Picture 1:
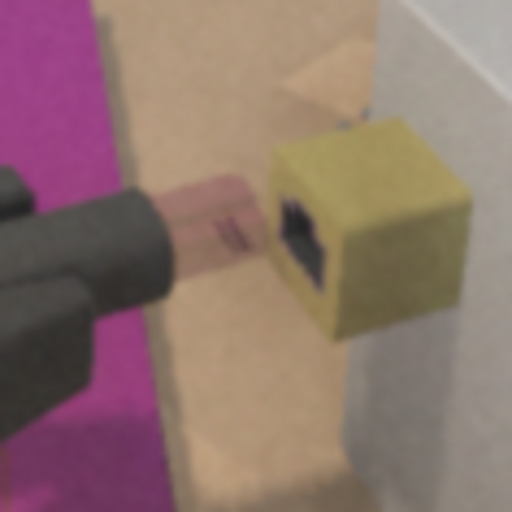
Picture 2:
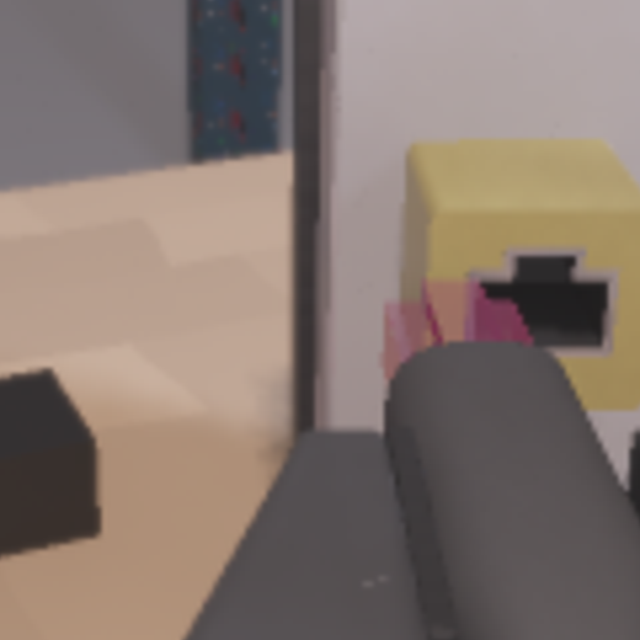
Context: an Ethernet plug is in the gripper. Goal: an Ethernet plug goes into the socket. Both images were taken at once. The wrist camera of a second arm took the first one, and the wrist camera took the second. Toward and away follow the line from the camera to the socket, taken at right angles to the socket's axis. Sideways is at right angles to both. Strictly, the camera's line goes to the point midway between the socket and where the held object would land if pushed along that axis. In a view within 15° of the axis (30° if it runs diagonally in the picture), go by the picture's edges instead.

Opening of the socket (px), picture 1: (302, 244)
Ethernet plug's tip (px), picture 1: (248, 213)
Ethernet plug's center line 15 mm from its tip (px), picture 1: (153, 241)
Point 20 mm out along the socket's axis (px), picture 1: (172, 280)
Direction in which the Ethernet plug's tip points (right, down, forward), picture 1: [0.90, -0.19, 0.39]
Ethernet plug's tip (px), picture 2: (446, 332)
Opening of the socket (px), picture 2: (540, 313)
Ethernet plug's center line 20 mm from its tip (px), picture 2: (487, 447)
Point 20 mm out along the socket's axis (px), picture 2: (588, 419)
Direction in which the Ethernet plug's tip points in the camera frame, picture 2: [0.03, -0.37, 0.93]
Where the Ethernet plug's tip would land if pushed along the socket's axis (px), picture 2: (441, 314)
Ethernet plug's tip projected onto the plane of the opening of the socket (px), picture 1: (272, 206)
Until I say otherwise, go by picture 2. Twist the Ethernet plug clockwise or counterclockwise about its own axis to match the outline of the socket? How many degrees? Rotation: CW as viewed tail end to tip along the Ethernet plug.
0.3° counterclockwise
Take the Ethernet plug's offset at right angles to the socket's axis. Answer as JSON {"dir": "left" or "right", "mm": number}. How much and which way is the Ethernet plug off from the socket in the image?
{"dir": "left", "mm": 8.6}
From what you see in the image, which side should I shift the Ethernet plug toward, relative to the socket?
The right
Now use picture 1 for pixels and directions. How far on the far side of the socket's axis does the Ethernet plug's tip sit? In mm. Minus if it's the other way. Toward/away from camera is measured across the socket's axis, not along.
6.9
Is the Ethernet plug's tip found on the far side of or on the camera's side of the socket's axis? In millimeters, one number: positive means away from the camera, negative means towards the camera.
6.9
